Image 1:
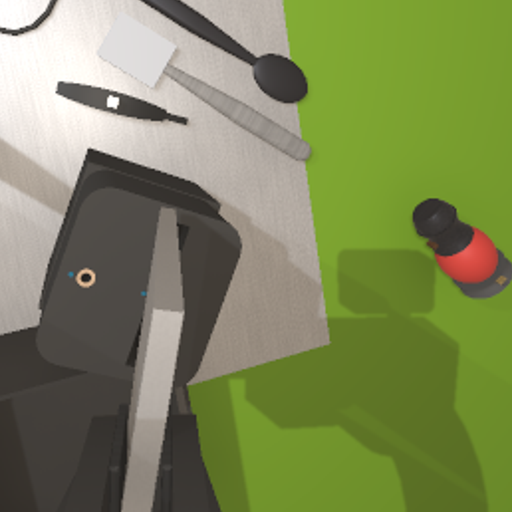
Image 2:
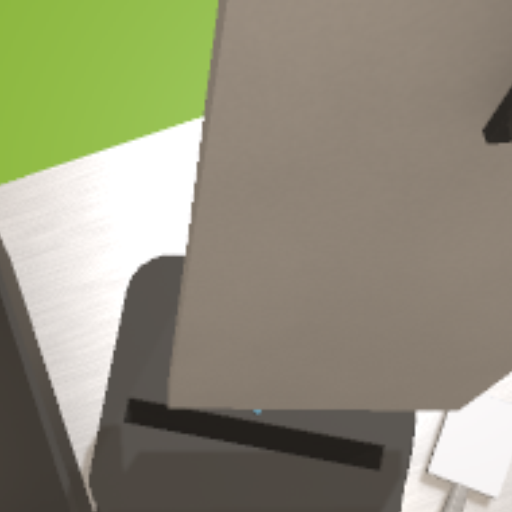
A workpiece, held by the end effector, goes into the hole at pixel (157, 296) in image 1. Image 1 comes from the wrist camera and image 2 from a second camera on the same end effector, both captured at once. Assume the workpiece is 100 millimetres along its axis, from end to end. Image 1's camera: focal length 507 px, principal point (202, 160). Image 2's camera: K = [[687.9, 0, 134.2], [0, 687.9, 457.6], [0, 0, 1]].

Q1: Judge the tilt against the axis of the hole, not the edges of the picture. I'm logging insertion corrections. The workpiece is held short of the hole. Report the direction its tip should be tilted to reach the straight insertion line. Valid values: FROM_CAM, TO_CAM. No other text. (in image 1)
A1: TO_CAM

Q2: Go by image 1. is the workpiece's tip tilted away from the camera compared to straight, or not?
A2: yes

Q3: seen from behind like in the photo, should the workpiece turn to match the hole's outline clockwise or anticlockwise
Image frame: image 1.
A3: clockwise

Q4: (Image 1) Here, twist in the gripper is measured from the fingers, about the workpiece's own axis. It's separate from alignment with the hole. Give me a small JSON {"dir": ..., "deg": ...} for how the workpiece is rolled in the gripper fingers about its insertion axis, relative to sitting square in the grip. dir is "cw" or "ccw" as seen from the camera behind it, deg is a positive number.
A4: {"dir": "cw", "deg": 8}

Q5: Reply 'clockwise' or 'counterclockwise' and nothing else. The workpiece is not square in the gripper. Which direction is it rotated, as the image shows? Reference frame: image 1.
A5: clockwise

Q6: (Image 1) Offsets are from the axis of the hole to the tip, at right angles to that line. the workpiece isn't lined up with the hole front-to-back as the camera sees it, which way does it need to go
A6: back, away from the camera

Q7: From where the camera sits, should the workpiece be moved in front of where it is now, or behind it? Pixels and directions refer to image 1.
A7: behind

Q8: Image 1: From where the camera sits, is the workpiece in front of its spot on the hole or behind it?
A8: in front

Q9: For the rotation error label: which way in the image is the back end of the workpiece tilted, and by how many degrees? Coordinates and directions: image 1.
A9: Left, 8°

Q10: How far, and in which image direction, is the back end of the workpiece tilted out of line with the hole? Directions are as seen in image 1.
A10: 8° to the left
